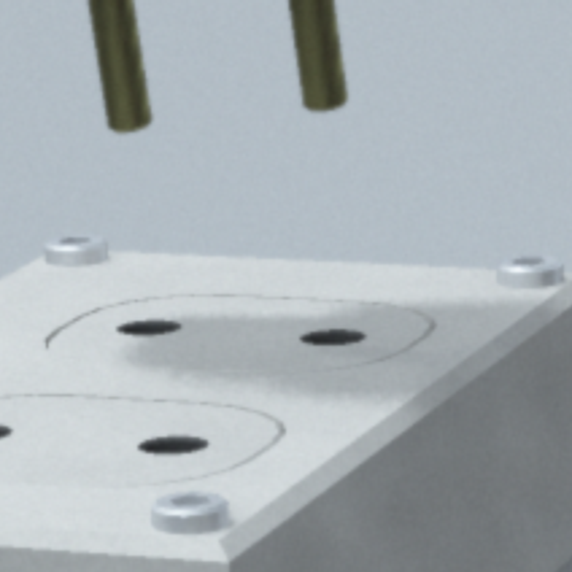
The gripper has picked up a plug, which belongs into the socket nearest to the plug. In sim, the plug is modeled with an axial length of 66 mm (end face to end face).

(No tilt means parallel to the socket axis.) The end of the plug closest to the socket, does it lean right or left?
It leans right.
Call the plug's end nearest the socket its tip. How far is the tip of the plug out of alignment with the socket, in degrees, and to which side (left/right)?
6 degrees, right
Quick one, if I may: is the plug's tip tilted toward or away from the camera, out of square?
Away
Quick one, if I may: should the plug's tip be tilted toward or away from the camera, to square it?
Toward
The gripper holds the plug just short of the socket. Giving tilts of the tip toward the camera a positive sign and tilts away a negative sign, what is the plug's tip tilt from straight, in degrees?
-2°
